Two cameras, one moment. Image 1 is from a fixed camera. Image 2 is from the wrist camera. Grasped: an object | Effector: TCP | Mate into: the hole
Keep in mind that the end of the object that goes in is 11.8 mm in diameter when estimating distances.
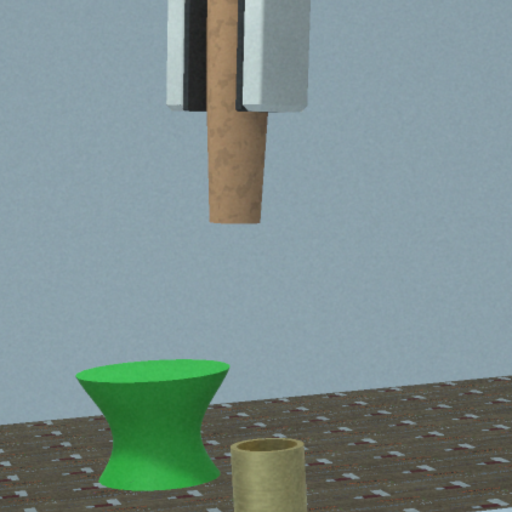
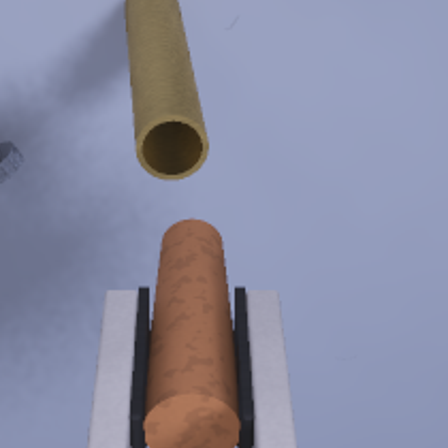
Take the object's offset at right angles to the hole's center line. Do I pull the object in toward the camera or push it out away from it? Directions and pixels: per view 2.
Push it out away from the camera, 6 mm.

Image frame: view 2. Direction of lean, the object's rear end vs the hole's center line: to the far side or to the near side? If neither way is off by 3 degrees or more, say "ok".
ok

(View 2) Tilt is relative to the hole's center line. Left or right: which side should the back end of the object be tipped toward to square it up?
Right

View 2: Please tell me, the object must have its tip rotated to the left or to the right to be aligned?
To the left.
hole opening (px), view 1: [267, 445]
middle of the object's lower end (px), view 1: [234, 222]
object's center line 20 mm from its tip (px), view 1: [237, 118]
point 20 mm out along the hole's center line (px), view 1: [261, 347]
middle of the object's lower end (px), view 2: [192, 244]
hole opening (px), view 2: [172, 148]
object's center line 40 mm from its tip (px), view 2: [192, 417]
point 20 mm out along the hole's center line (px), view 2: [179, 197]
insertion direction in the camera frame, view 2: [-0.08, -0.49, 0.87]
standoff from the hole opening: 45 mm
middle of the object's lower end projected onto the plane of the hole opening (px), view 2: [173, 122]
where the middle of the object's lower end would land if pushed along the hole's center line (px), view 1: [247, 450]
